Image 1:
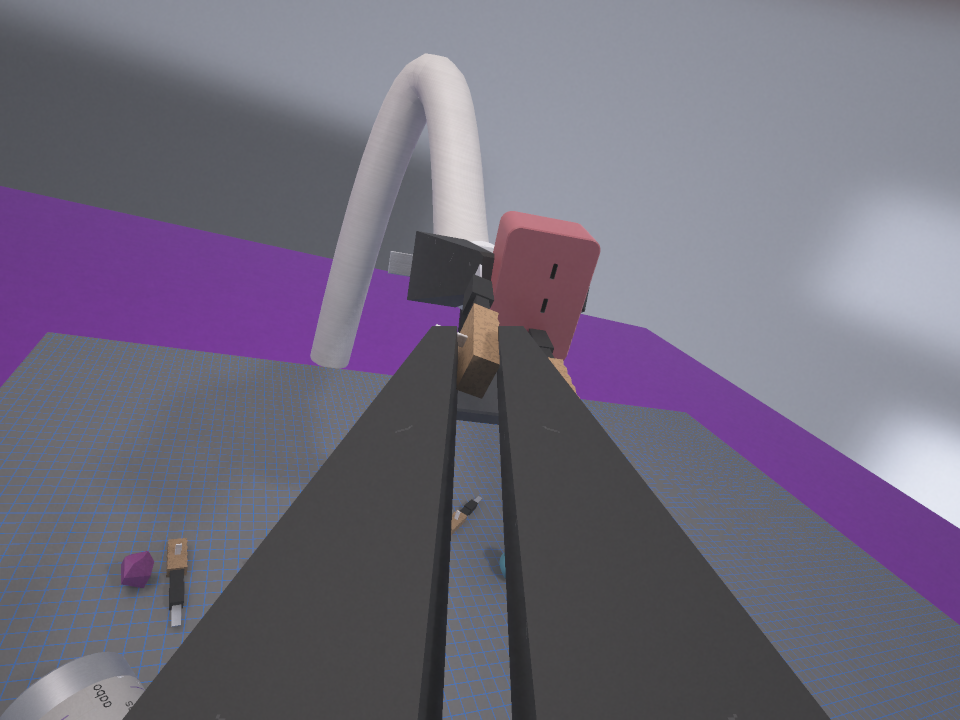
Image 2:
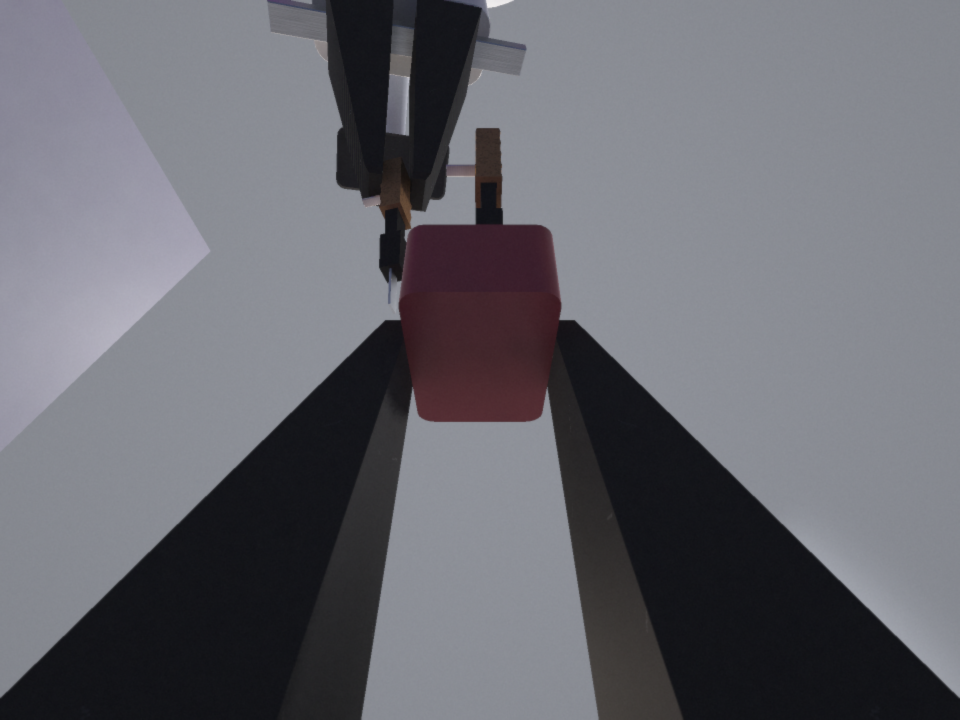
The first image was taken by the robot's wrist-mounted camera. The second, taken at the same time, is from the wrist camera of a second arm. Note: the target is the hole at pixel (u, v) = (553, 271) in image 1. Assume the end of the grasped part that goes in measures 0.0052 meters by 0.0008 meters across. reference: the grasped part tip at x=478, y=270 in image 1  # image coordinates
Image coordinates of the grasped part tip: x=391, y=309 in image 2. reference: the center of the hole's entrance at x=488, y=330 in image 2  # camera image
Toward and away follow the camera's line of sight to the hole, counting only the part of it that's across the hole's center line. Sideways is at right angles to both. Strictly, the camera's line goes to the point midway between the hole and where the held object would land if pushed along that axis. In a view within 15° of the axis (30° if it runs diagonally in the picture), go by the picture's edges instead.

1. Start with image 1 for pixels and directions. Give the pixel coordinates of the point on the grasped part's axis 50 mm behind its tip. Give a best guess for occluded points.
x=477, y=338
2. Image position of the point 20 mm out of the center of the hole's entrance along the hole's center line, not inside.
x=565, y=291
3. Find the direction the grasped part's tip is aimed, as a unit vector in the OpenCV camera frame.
[0.00, -0.52, 0.85]
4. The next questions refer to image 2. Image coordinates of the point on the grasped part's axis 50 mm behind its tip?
x=396, y=204
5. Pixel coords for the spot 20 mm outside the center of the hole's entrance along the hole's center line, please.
x=487, y=283
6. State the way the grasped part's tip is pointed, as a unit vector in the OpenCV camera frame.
[0.07, 0.82, -0.57]
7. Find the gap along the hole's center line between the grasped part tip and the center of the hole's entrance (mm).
7 mm
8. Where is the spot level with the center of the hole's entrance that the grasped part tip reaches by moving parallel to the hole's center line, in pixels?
x=389, y=325
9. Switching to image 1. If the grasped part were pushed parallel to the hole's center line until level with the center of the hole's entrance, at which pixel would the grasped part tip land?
x=476, y=264
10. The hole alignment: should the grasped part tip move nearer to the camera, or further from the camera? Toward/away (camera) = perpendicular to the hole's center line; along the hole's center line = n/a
Further
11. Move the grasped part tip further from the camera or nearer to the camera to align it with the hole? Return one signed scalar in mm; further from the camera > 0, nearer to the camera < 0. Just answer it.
15
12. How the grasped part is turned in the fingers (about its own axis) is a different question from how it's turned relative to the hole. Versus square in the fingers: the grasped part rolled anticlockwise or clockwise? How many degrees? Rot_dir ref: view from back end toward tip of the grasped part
Clockwise, 23.5°
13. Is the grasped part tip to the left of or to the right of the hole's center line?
Left
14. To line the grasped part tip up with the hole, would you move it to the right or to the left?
Right
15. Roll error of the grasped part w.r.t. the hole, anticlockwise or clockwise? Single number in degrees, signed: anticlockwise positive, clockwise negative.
-12.2
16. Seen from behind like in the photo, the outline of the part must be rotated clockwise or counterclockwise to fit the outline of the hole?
counterclockwise
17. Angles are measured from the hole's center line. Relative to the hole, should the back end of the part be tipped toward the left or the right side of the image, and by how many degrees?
Toward the right side, 4.7 degrees
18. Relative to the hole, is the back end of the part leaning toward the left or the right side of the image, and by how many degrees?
Toward the left side, 4.7 degrees
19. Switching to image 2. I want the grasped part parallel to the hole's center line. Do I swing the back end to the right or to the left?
Right
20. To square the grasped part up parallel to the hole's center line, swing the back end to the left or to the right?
Right
